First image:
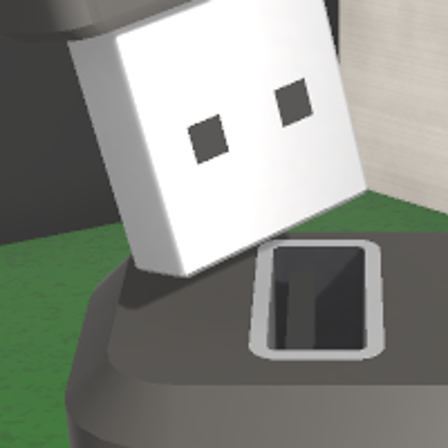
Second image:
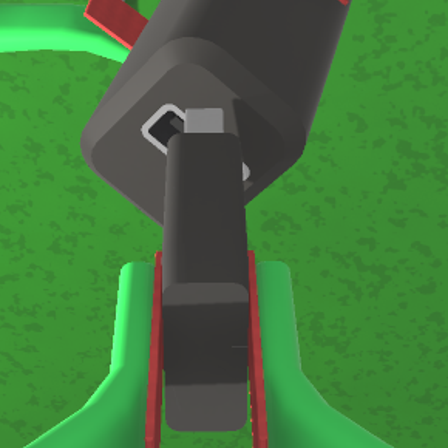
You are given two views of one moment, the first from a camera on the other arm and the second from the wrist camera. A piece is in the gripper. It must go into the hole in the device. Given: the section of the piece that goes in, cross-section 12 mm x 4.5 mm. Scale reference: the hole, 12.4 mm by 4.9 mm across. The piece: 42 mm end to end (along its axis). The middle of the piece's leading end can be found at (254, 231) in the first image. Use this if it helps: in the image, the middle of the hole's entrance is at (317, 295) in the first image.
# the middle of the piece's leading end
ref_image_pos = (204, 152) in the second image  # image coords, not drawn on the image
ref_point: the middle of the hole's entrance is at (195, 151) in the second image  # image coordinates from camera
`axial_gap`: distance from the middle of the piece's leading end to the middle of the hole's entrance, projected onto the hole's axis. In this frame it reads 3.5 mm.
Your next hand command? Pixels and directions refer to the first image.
Tilt the piece's back end 13 degrees to the right and 7 degrees nearer to the camera, pivoting on its tip. Turn it 50 degrees anticlockwise, as seen from its back end. Shift the piece 3 mm to the right. Then slide it straight in.
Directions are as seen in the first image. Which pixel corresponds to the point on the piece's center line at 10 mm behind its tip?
(200, 30)
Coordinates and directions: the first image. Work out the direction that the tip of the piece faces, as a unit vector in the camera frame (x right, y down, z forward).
[0.23, 0.85, 0.48]
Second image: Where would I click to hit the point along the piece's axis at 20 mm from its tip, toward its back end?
(204, 237)
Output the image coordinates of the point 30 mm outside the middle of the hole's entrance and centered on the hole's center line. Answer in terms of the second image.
(127, 303)
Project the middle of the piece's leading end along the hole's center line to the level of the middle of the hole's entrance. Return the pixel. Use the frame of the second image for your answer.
(211, 137)
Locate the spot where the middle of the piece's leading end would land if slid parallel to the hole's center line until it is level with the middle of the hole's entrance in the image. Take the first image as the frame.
(256, 295)
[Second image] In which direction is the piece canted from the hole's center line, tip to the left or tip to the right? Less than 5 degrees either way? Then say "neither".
Left
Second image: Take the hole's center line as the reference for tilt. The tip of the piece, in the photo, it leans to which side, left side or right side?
left
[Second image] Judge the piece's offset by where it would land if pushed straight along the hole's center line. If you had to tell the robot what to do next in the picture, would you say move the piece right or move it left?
I'd say move it left.
